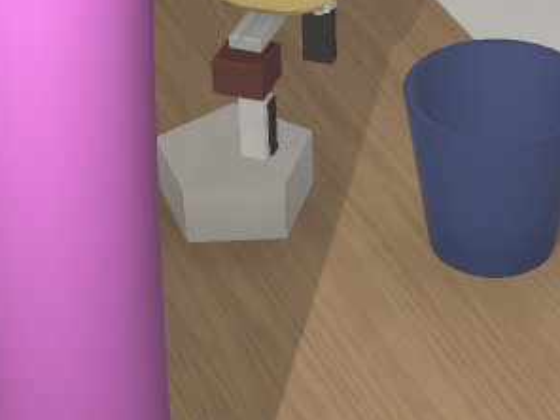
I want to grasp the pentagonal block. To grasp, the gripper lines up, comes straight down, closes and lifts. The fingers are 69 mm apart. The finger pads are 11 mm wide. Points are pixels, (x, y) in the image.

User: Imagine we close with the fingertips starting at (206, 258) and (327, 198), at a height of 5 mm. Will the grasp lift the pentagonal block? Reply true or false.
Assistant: false
